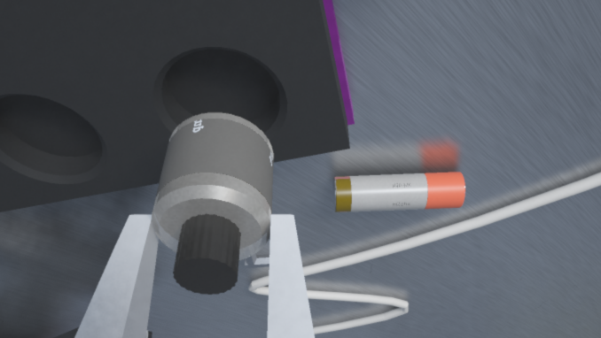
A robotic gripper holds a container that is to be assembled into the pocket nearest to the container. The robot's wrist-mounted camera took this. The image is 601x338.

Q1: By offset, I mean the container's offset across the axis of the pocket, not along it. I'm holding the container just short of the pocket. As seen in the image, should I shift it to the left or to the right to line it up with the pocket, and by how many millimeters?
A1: To the left, 1.5 mm

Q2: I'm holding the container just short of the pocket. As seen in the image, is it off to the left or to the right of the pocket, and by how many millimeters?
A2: To the right, 1.5 mm

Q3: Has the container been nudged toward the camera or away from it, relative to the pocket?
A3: Away from it

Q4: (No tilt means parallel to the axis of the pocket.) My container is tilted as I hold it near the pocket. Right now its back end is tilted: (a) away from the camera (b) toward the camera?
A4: b
